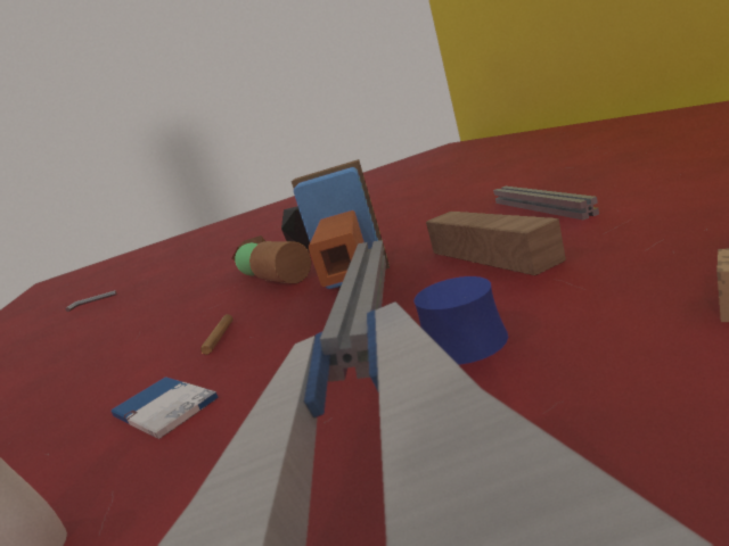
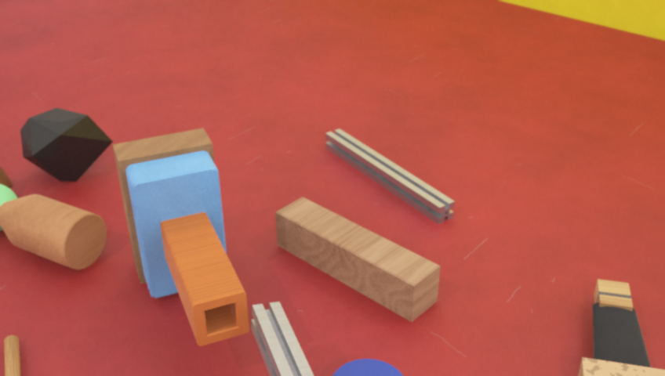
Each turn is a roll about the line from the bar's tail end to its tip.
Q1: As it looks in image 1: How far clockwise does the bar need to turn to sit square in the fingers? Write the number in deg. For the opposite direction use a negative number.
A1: -15

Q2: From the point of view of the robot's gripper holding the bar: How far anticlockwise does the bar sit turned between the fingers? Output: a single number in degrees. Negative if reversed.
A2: -15

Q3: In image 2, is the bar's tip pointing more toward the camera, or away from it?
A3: Away

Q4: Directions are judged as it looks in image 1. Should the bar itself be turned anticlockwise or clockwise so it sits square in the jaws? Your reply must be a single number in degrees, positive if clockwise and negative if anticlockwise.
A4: -15

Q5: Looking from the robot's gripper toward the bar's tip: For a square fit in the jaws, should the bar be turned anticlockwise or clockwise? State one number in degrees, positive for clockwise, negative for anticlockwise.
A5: -15
